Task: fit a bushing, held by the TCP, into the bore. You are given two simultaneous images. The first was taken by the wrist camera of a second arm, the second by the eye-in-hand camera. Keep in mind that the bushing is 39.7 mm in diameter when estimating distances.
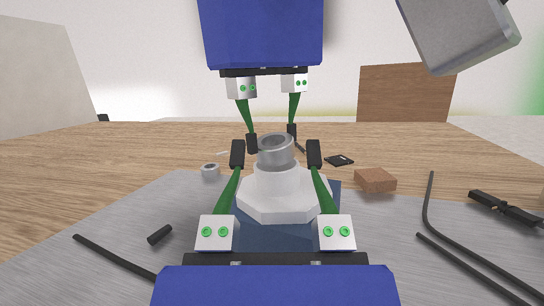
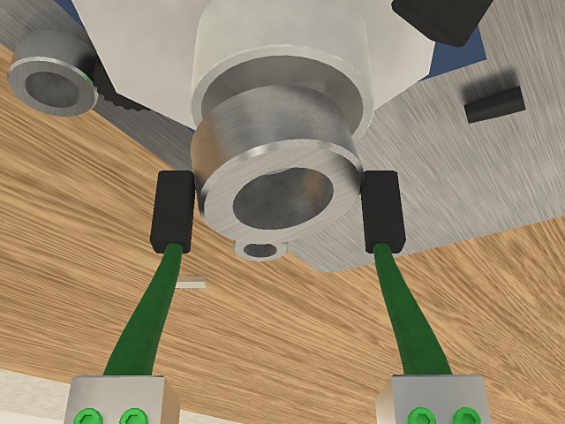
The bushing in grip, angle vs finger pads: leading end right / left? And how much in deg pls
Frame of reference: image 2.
11° left
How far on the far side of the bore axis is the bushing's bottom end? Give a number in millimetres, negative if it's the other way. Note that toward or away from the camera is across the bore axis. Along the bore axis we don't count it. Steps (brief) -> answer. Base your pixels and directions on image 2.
Image 2: leading end at (269, 144), bore at (282, 115)
Image 1: leading end at (276, 155), bore at (276, 163)
Let g be the gap along the axis, d the offset away from image 2's camera, and s the offset to the right in image 2
s ≈ -3.1 mm
In image 2 it looks 7.4 mm out along the axis: 0.77 g + 0.64 d + 0.01 s = 7.4
In image 1 it looks 0.4 mm across the axis (right is positive): -0.59 d - 0.8 s = 0.4
Solving: g = 6.7 mm, d = 3.5 mm
Final answer: 3.5
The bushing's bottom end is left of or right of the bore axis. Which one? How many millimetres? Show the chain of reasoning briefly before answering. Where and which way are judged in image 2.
Leading end at (269, 144), bore at (282, 115)
Gap along the axis ≈ 6.7 mm
Pushed straight in, it lands at (269, 123)
Its miss has a component of 12.2 px left
Scale that way ≈ 3.91 px/mm
Offset = 12.2 / 3.91 = 3.1 mm
Final answer: 3.1 mm left
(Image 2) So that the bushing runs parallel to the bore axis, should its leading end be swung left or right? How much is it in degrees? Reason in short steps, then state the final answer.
Leading end at (269, 144)
10 mm back along its center line: (277, 175)
If it were straight, that would be at (269, 177)
The difference has a component of 7.9 px right
At about 4.12 px/mm, that's 7.9 / 4.12 = 1.9 mm
Its back end leans asin(1.9 / 10) = 11° that way, so its leading end points left
Final answer: 11° right
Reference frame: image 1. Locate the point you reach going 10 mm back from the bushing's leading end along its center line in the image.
(274, 146)
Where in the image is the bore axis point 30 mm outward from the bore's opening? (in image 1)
(274, 134)
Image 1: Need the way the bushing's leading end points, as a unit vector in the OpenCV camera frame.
[0.16, 0.85, 0.51]
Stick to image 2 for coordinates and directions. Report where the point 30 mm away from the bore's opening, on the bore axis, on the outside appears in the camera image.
(282, 218)
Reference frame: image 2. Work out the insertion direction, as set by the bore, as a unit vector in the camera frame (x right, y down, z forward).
[0.00, -0.86, 0.50]
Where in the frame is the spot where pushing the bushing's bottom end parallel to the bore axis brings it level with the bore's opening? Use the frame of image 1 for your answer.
(276, 161)
